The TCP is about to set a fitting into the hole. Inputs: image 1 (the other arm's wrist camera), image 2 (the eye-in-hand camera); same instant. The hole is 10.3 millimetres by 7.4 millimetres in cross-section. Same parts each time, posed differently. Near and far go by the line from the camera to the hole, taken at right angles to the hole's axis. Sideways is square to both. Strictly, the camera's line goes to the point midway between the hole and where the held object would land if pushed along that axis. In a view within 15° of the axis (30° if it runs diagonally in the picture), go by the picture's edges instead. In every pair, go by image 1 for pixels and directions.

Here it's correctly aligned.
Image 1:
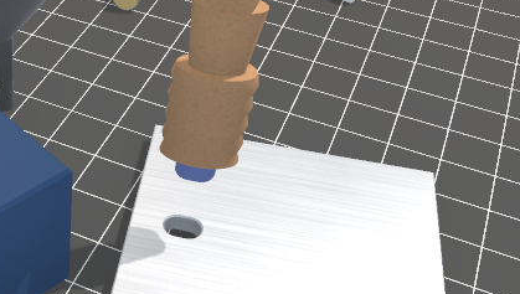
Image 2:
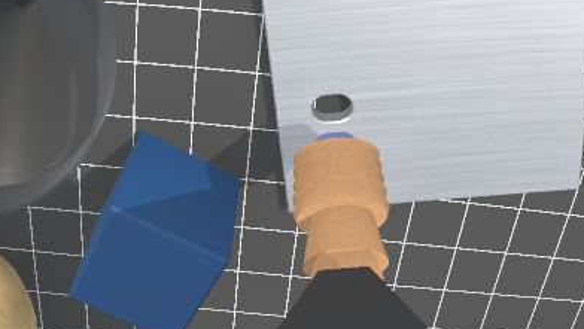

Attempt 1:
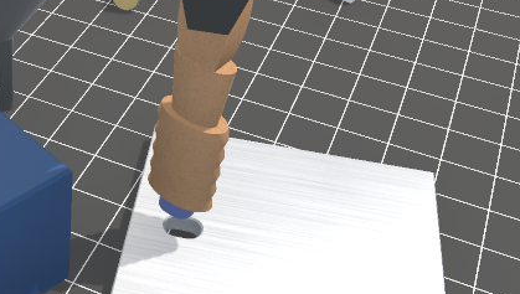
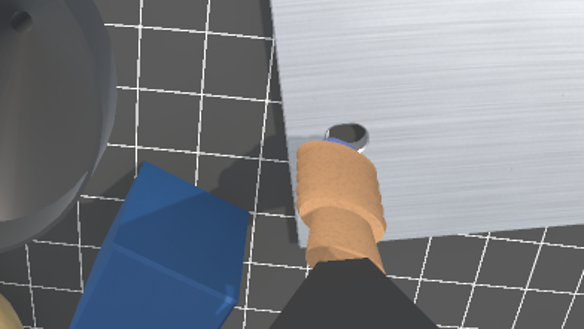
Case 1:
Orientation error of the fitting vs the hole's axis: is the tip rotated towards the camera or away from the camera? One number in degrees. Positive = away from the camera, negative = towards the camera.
0.0
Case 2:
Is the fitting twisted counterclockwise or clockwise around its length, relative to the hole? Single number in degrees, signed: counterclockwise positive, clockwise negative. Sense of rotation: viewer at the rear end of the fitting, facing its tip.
-28.5

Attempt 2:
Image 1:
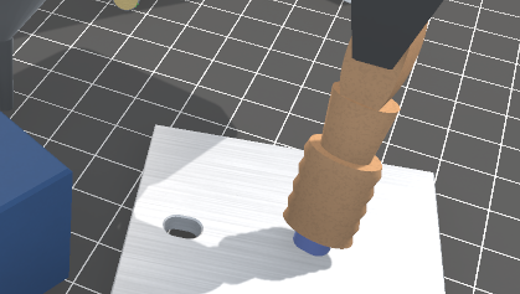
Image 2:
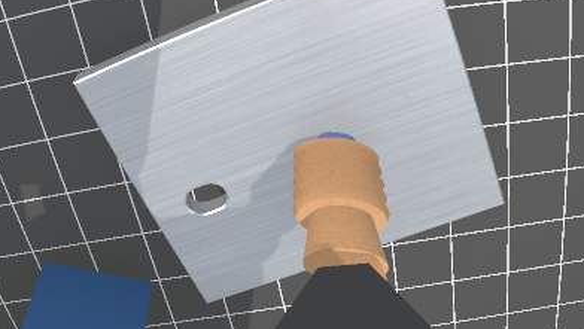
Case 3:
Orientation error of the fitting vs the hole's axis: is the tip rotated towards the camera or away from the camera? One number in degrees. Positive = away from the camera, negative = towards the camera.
-2.7
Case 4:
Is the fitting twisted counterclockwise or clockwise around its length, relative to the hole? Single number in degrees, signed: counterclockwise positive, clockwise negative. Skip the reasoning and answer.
-27.5

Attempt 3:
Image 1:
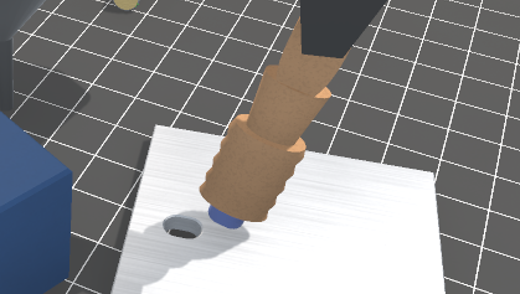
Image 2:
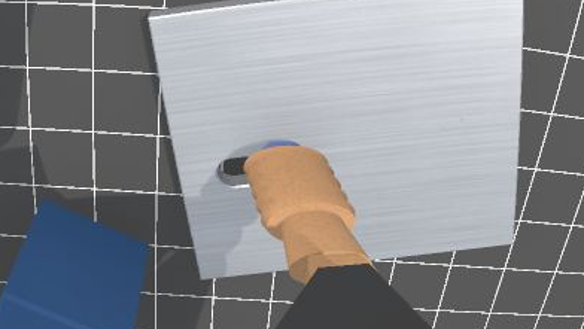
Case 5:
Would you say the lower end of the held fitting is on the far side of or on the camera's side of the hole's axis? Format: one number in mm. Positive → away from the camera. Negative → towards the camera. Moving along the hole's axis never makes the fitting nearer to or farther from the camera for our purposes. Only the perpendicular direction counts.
5
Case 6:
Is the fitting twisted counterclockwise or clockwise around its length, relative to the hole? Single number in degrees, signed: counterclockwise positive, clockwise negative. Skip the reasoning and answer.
-11.2

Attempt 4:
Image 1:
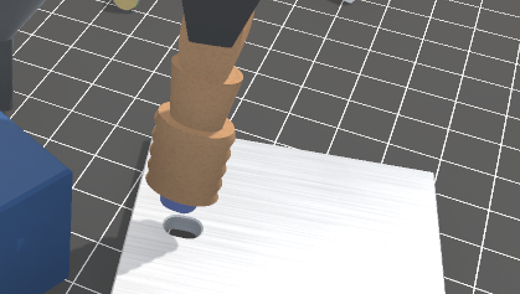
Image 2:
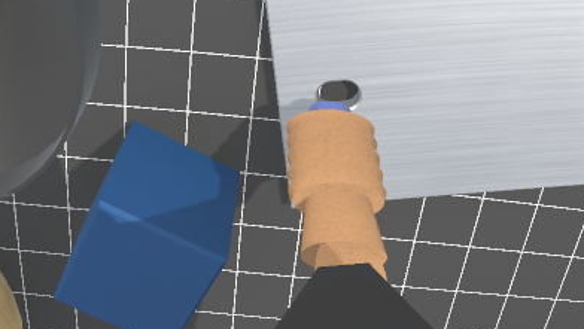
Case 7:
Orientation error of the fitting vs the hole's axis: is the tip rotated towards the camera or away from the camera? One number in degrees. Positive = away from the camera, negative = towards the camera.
7.8
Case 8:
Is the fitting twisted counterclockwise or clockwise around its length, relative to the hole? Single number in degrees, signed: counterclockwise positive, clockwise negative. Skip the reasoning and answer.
-10.5
